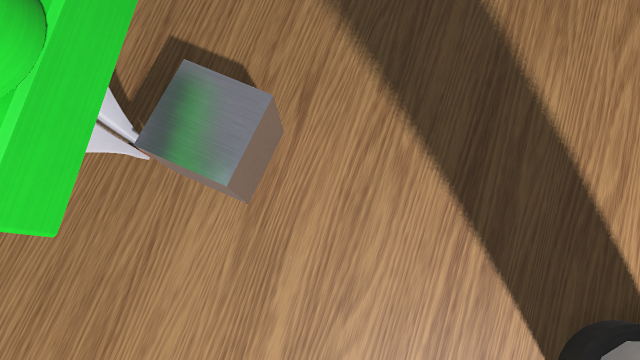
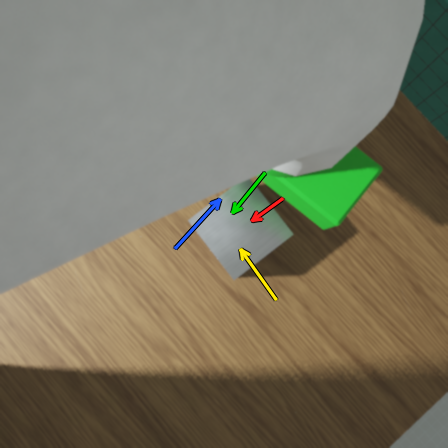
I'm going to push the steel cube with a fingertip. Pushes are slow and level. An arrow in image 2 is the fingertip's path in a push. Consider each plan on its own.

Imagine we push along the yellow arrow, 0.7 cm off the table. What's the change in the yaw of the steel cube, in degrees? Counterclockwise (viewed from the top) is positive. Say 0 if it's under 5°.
-15

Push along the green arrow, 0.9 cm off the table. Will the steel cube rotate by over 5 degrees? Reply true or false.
true
